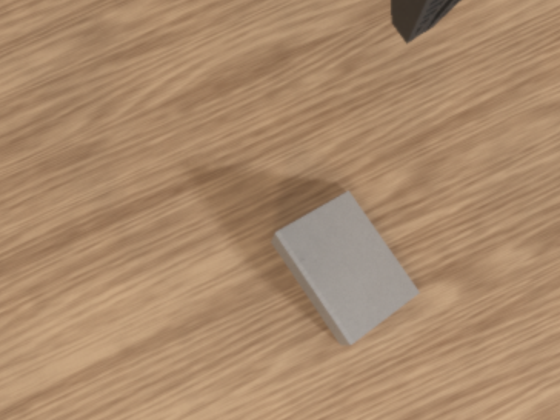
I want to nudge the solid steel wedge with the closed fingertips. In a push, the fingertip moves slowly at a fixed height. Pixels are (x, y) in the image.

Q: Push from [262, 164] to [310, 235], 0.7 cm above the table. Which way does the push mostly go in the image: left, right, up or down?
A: down

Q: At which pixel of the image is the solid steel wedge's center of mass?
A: [337, 272]

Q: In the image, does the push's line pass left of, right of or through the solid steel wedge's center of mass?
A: Through it

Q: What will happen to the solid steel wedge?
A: It slides along with almost no turn.
